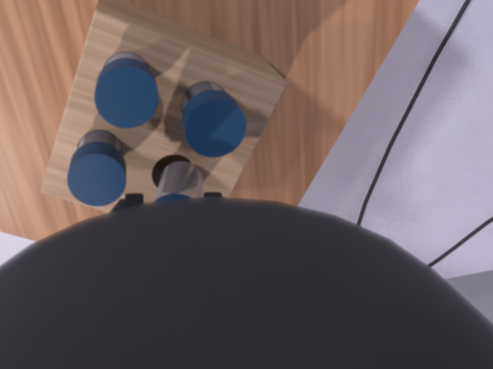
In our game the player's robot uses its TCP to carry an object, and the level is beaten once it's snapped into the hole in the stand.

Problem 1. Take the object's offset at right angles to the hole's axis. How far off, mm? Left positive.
-3 mm
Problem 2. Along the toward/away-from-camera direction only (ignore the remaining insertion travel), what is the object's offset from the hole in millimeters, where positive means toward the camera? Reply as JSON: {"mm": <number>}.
{"mm": -2}
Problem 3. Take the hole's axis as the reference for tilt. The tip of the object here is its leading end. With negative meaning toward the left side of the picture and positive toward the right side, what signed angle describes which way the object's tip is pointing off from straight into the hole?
+8°
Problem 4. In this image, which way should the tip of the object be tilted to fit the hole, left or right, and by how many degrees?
Left, 8 degrees
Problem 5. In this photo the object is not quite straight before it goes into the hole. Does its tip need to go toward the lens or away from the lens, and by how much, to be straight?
Toward the lens, 6°
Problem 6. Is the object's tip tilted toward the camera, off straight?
No.
